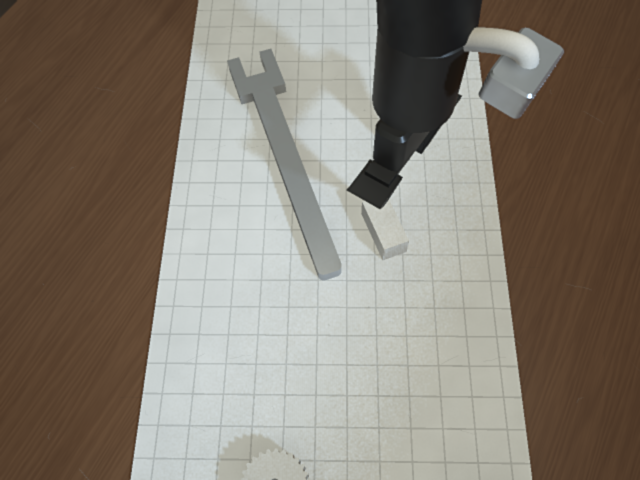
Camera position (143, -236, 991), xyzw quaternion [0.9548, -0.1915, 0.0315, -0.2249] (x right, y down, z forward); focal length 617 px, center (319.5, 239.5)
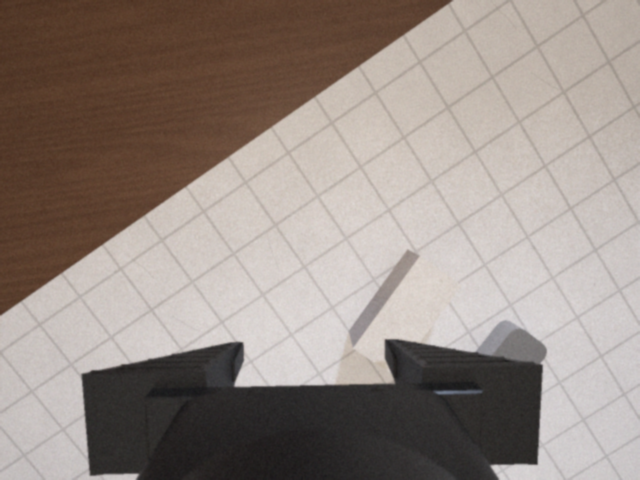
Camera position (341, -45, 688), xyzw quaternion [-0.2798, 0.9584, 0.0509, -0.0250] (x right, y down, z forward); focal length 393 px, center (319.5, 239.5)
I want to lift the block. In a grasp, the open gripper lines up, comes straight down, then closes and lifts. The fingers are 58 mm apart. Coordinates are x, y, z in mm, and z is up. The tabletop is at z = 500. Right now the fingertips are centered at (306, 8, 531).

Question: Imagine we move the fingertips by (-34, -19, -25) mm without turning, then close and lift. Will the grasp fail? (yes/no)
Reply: no
